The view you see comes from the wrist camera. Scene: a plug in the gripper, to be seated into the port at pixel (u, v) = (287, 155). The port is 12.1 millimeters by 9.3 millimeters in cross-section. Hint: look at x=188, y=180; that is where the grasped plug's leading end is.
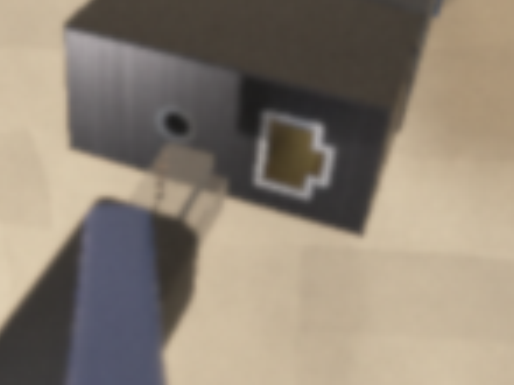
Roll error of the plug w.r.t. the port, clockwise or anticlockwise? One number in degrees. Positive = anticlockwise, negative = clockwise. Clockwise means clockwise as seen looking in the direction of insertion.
0
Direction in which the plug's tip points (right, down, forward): [0.42, -0.50, 0.76]
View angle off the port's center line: 40°
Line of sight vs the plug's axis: 43°
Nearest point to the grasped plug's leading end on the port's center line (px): x=262, y=207
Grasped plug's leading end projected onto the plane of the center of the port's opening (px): x=218, y=132
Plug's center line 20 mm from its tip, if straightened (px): x=127, y=278
